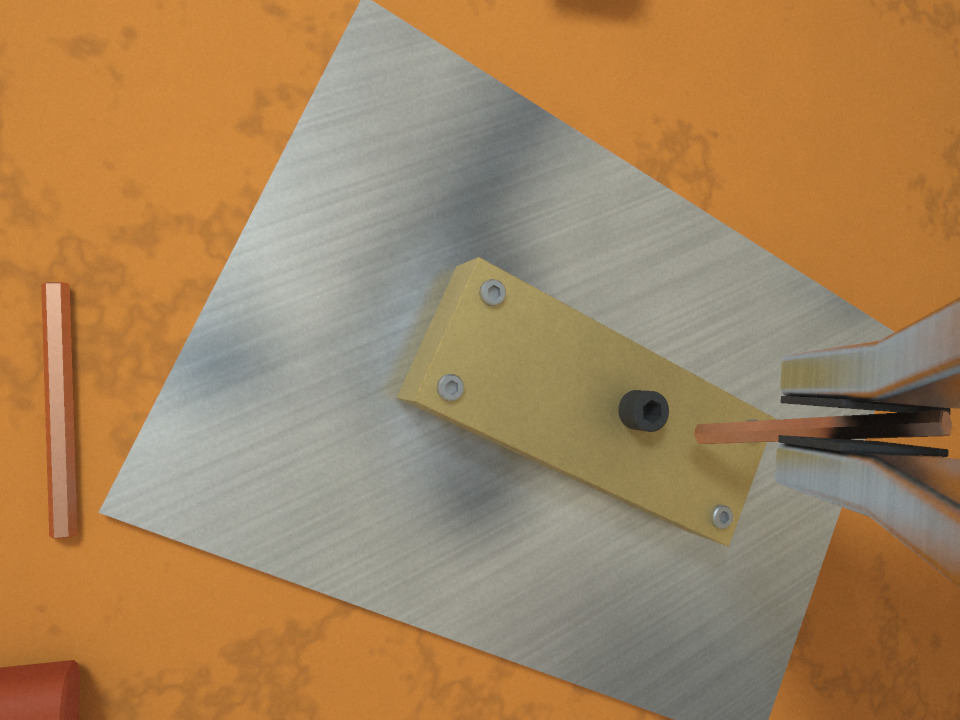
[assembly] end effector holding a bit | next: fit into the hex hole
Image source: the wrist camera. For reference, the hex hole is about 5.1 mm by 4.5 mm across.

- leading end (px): [699, 434]
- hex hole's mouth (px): [652, 411]
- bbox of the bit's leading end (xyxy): [693, 424, 706, 444]
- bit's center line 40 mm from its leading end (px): [894, 425]
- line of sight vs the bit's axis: 54 deg
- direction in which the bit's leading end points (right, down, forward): [-0.61, 0.12, 0.79]
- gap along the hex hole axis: 1.9 mm
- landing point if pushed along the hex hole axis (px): [694, 433]
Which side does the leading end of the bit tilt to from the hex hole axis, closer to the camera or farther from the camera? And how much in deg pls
closer, 17 deg
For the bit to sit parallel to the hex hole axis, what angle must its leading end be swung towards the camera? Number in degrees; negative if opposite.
-17
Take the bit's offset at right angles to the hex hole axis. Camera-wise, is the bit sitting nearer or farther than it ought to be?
farther
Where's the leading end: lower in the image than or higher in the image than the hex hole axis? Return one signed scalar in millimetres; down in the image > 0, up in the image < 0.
3.5
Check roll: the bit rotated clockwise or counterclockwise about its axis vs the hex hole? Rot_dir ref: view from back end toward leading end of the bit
counterclockwise
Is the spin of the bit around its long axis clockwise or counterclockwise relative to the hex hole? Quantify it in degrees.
counterclockwise, 20 deg
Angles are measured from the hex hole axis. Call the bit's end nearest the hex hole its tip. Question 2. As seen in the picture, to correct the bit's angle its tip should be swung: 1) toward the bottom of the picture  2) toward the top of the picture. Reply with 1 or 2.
2
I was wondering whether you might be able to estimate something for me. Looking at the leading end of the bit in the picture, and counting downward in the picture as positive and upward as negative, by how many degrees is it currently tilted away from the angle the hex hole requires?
+9°
